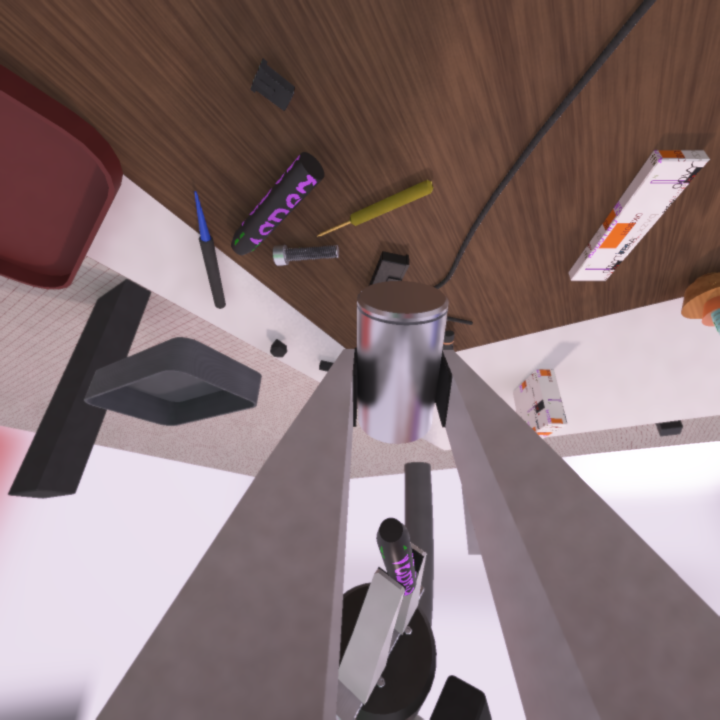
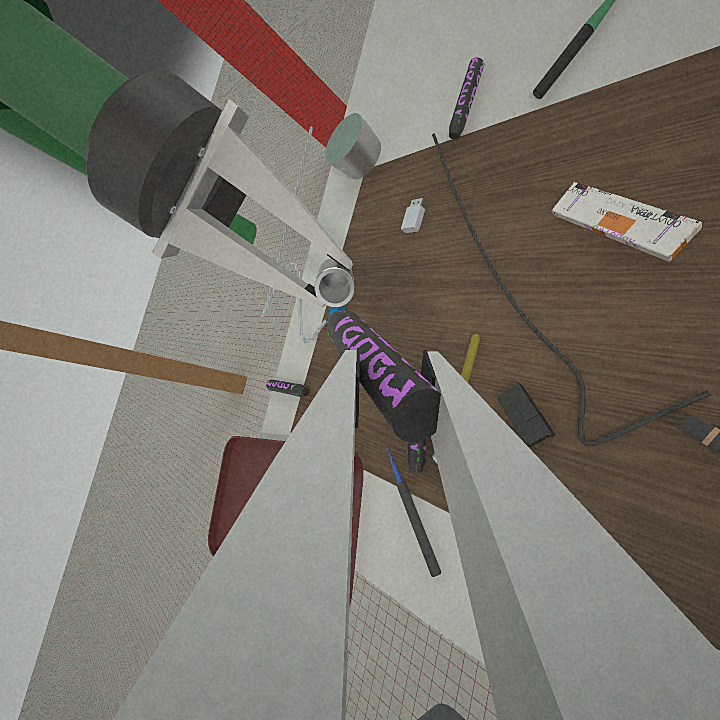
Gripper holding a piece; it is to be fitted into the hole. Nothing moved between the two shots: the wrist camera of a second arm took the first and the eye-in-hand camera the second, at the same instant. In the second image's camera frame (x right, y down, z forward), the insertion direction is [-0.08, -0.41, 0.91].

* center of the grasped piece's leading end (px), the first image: (390, 529)
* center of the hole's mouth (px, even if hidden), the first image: (394, 417)
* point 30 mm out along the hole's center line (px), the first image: (390, 480)
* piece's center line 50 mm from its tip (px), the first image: (400, 566)
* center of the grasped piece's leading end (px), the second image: (339, 321)
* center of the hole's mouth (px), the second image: (334, 288)
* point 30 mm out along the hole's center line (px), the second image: (333, 301)
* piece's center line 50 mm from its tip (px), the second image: (381, 371)
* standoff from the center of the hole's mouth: 6.38 cm
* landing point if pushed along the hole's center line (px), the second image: (339, 288)
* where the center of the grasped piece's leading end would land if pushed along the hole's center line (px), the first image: (399, 412)
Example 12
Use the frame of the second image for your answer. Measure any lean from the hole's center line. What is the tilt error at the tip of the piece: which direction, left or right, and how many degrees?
Left, 15°
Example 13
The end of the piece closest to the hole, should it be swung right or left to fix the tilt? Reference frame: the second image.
It should be swung right.
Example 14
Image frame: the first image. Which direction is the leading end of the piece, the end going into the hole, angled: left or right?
left
